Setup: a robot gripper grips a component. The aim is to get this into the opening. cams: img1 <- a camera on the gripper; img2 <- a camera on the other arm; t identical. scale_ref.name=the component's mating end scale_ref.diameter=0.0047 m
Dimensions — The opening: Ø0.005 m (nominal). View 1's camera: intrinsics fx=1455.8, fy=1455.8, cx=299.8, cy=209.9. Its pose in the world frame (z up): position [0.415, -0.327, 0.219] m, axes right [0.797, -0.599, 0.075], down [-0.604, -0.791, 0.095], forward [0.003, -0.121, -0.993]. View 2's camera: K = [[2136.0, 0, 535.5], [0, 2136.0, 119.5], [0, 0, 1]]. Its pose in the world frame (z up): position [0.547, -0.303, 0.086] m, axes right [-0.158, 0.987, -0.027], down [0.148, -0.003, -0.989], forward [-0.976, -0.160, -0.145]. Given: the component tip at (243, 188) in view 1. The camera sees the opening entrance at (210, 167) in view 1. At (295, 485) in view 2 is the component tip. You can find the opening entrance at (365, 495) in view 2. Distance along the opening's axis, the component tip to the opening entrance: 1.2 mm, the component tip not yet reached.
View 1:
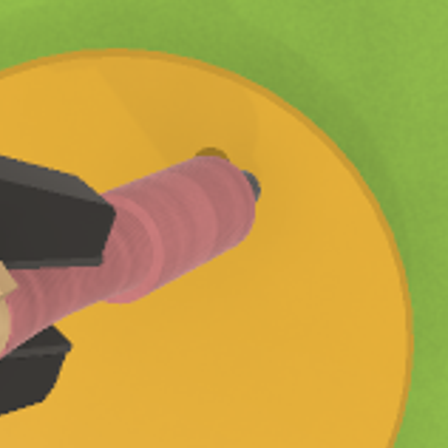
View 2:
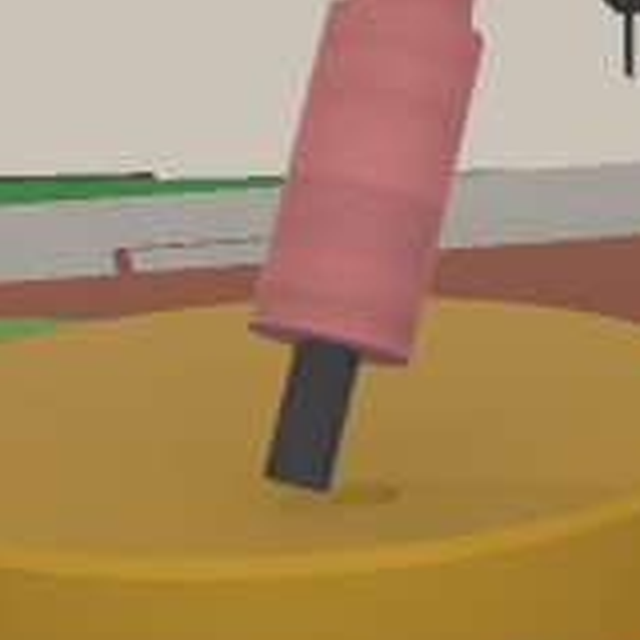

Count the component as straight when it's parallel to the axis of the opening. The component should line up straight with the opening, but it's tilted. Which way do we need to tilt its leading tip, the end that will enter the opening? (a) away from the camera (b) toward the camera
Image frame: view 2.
a
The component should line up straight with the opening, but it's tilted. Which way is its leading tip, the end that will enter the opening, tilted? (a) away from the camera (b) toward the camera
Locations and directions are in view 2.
b
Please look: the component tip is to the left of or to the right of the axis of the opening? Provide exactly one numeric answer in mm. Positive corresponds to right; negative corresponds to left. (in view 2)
-5
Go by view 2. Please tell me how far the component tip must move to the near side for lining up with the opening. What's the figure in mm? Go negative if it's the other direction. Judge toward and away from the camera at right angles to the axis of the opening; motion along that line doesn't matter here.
0
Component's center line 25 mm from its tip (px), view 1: (150, 231)
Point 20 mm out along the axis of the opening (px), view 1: (213, 179)
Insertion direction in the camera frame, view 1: [-0.08, -0.10, 0.99]
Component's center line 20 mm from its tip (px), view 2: (363, 205)
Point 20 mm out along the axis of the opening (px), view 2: (354, 209)
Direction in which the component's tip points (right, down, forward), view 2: [-0.21, 0.95, -0.25]
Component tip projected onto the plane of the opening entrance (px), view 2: (296, 501)
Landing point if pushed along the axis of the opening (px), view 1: (243, 187)
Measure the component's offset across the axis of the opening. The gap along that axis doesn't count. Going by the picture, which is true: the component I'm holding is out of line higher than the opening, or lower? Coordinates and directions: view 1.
lower
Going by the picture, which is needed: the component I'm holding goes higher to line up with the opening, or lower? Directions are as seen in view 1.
higher
